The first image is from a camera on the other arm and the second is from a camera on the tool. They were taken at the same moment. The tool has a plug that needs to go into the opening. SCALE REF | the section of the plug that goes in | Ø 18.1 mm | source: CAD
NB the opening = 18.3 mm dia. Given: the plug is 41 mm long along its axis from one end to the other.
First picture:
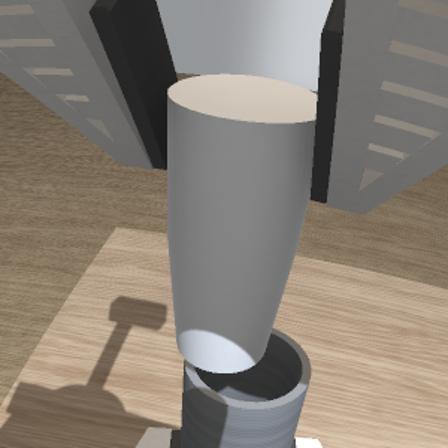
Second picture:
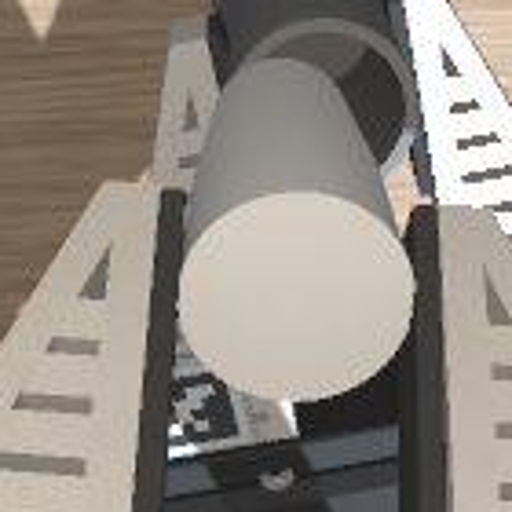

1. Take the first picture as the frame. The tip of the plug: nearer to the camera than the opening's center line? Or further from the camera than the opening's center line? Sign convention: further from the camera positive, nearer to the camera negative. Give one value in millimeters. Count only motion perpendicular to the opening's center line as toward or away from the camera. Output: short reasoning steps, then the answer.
The first picture: tip at (221, 341), opening at (248, 361)
The second picture: tip at (280, 122), opening at (323, 112)
Let g be the gap along the axis, d the offset away from the first picture's camera, and s the offset to the right in the first picture
s ≈ -4.8 mm
In the first picture it looks 2.7 mm out along the axis: 0.74 g + 0.67 d + 0.02 s = 2.7
In the second picture it looks 0.2 mm out along the axis: 0.31 g - 0.95 d + 0.07 s = 0.2
Solving: g = 3.3 mm, d = 0.5 mm
Final answer: 0.5
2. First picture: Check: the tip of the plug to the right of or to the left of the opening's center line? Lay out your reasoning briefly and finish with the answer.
Tip at (221, 341), opening at (248, 361)
Gap along the axis ≈ 3.3 mm
Pushed straight in, it lands at (219, 355)
Its miss has a component of 29.1 px to the left
Scale that way ≈ 6.03 px/mm
Offset = 29.1 / 6.03 = 4.8 mm
Final answer: Left
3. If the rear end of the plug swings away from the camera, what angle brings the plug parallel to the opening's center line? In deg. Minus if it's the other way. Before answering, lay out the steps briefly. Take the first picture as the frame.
Tip at (221, 341)
30 mm back along its center line: (240, 172)
If it were straight, that would be at (240, 168)
The difference has a component of 3.9 px nearer to the camera
At about 2.88 px/mm, that's 3.9 / 2.88 = 1.4 mm
Its rear end leans asin(1.4 / 30) = 3° that way, so its tip points further from the camera
Final answer: 3
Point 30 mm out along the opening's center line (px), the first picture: (274, 197)
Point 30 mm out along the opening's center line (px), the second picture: (342, 214)
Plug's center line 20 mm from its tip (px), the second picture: (287, 196)
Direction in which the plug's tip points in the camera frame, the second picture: [0.00, -0.39, 0.92]
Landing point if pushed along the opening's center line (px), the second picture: (279, 112)
